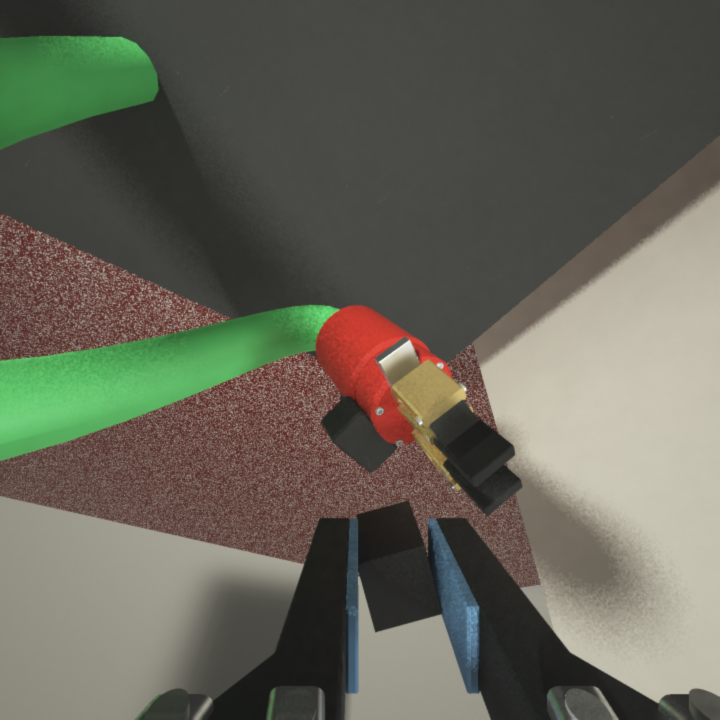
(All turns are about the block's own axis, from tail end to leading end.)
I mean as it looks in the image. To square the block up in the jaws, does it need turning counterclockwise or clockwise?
Clockwise
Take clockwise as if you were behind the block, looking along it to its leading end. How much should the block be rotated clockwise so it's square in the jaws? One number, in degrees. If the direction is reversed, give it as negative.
15
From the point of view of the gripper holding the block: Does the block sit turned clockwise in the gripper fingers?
No
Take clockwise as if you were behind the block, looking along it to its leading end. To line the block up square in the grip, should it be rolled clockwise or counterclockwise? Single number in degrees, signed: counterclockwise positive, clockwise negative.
-15
